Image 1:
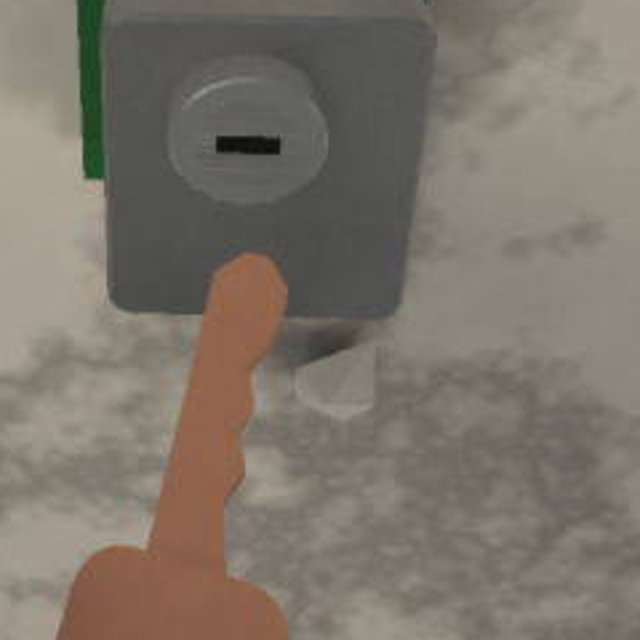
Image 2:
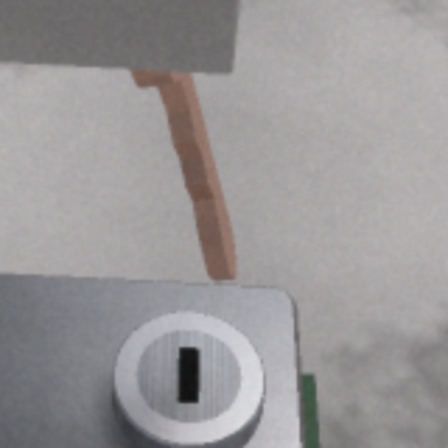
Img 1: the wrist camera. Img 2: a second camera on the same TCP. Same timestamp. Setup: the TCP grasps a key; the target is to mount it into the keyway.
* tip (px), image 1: (257,260)
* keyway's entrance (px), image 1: (248,144)
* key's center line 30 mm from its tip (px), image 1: (188,575)
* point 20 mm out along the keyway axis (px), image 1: (255,265)
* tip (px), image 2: (226,273)
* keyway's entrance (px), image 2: (188,374)
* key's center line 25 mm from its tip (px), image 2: (176,93)
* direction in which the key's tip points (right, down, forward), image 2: [0.26, 0.83, 0.49]
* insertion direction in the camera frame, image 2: [0.02, 0.71, 0.71]
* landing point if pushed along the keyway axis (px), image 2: (216,376)
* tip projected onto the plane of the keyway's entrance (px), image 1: (248,122)

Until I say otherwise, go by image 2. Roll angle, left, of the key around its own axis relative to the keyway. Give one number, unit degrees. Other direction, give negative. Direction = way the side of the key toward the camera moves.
+1

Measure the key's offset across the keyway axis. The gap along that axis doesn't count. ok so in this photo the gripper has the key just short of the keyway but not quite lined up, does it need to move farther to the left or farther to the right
farther to the left

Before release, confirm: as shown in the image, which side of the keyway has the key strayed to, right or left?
Right

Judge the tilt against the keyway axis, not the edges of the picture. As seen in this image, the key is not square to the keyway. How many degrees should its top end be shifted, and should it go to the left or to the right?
16 degrees, to the right

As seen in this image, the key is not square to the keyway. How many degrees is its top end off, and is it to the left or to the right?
16 degrees, to the left

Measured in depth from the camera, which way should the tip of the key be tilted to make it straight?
Away from the camera

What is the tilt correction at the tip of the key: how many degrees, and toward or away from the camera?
13° away from the camera
